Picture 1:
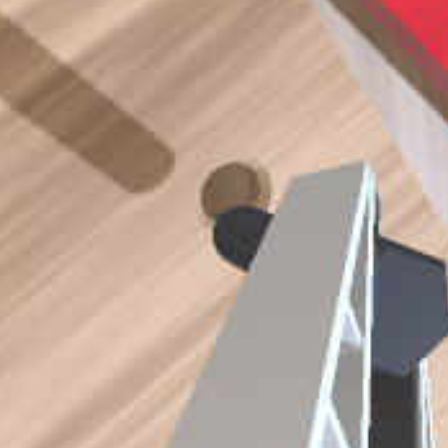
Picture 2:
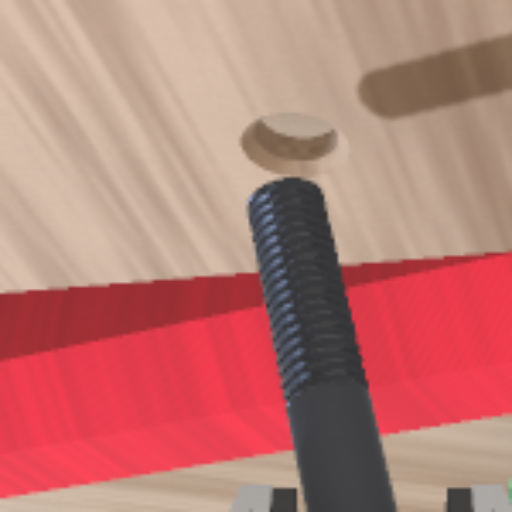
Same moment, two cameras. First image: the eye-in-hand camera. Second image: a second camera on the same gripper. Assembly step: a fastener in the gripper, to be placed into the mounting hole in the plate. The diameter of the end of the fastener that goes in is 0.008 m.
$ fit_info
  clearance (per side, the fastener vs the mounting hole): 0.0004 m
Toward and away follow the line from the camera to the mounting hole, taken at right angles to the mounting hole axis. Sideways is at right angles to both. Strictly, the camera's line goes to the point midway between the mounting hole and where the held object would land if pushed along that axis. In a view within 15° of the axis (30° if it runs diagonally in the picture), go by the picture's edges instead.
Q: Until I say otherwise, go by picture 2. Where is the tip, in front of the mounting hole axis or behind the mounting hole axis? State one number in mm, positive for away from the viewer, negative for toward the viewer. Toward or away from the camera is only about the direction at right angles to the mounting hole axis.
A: -4

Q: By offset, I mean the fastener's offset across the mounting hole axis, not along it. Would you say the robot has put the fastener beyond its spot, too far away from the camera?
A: No

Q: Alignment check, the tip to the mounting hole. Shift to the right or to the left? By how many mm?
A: 0 mm

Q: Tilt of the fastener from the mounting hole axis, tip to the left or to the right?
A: left

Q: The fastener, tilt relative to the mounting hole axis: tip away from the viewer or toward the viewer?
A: away

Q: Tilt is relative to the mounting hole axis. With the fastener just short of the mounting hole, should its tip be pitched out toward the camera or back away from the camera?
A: Out toward the camera
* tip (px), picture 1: x=241, y=234
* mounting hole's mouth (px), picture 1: x=234, y=196
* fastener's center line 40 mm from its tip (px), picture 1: x=368, y=298
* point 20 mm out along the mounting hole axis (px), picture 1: x=303, y=252
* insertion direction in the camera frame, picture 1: [-0.56, -0.33, 0.76]
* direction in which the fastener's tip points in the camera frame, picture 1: [-0.46, -0.11, 0.88]
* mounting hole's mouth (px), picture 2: x=295, y=146
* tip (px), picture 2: x=284, y=200
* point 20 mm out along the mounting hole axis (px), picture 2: x=276, y=312
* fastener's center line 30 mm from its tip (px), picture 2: x=343, y=470
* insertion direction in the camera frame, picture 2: [0.06, -0.82, 0.56]
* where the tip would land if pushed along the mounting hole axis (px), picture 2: x=292, y=125
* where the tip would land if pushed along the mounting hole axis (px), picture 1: x=211, y=208

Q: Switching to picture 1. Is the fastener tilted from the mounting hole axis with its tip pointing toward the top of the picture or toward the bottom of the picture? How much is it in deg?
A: down, 5°

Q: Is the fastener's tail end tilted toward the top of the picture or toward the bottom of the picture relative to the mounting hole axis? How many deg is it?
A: up, 5°
